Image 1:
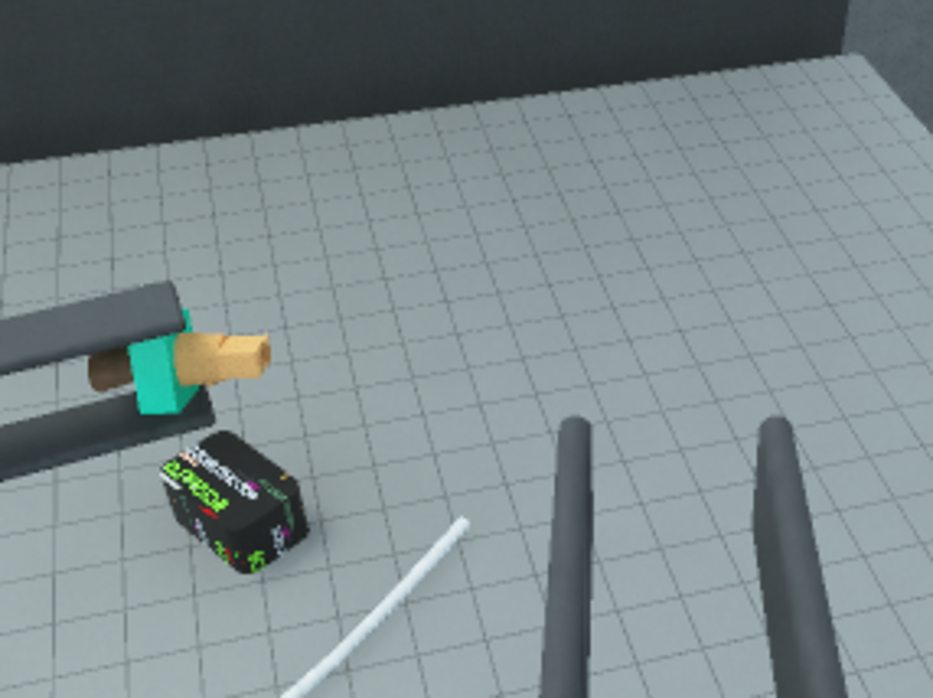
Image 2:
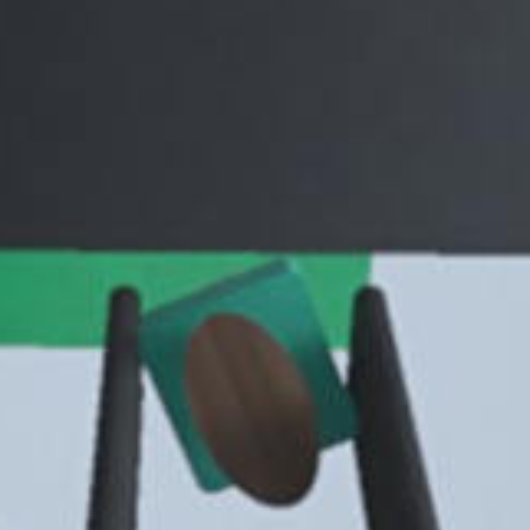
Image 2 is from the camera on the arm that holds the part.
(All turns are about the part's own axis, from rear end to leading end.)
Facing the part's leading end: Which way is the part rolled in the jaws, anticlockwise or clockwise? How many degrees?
Clockwise, 23°
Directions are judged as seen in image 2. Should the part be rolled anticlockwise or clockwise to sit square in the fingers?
Clockwise
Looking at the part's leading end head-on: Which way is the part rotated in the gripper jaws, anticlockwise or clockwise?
Clockwise
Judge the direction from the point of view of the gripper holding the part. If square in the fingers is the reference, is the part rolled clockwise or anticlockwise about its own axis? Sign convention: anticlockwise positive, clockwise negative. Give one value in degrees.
23
